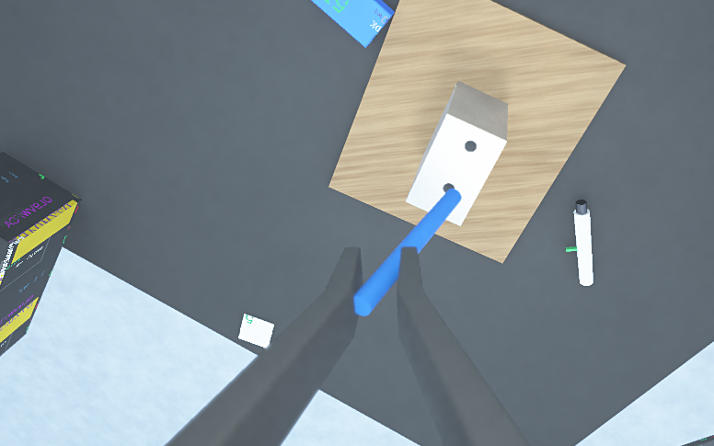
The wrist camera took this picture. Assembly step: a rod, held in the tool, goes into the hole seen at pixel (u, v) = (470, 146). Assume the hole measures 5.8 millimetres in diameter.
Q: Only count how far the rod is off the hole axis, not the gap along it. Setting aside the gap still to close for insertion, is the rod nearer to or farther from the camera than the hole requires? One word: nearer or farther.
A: nearer
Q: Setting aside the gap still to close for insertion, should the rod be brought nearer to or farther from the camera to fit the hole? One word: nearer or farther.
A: farther
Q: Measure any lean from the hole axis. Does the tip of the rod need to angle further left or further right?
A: Further left
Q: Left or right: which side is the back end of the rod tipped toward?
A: Left
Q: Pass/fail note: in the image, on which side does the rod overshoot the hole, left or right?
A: Left
